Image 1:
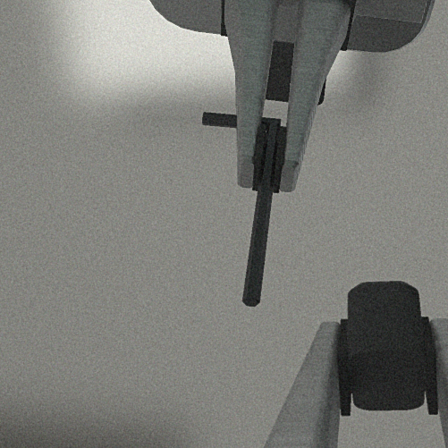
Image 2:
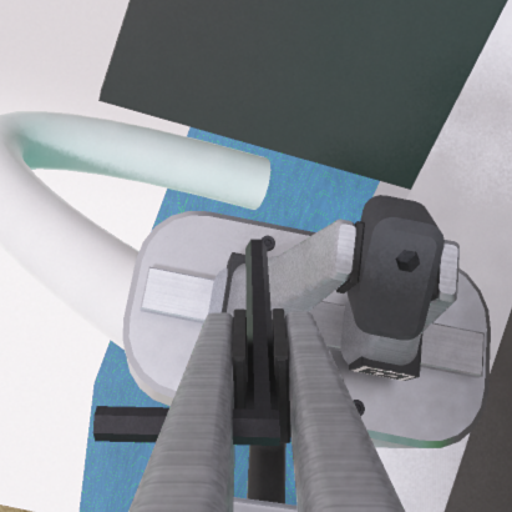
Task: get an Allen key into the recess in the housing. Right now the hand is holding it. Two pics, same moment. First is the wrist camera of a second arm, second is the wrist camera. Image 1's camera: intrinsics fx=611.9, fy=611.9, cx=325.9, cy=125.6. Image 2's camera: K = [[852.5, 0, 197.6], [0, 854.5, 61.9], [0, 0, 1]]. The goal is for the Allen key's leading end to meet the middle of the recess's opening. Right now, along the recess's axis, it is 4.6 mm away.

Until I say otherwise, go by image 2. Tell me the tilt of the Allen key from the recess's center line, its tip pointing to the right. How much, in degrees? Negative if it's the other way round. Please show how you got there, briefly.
Tip at [256, 247]
50 mm back along its center line: [261, 384]
If it were straight, that would be at [261, 384]
The difference has a component of 0.0 px to the right
At about 7.3 px/mm, that's 0.0 / 7.3 = 0.0 mm
Its rear end leans asin(0.0 / 50) = 0° that way
Answer: 0
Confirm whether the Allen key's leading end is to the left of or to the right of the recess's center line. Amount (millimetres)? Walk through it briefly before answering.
Tip at [256, 247], recess at [407, 261]
Gap along the axis ≈ 4.6 mm
Pushed straight in, it lands at [255, 238]
Its miss has a component of 141.1 px to the left
Scale that way ≈ 5.06 px/mm
Offset = 141.1 / 5.06 = 27.9 mm
Answer: 27.9 mm left
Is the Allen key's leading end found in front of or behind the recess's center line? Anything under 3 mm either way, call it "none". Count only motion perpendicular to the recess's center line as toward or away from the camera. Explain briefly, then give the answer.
Image 2: tip at [256, 247], recess at [407, 261]
Image 1: tip at [250, 303], recess at [386, 321]
Let g be the gap along the axis, d the offset away from image 2's camera, and s the offset to the right in image 2
s ≈ -27.9 mm
In image 2 it looks -13.7 mm out along the axis: 0.41 g + 0.89 d + 0.17 s = -13.7
In image 1 it looks 4.8 mm out along the axis: 0.87 g + 0.45 d - 0.22 s = 4.8
Solving: g = 4.8 mm, d = -12.3 mm
Answer: In front
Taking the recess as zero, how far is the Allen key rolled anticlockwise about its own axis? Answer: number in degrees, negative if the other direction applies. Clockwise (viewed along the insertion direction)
11
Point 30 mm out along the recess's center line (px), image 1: [380, 214]
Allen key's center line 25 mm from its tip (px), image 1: [261, 216]
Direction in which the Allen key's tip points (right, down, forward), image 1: [-0.02, 0.68, -0.74]
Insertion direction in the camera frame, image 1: [-0.02, 0.68, -0.74]
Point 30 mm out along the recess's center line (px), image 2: [442, 332]
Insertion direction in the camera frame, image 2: [0.05, -0.16, 0.99]
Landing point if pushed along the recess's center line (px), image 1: [248, 321]
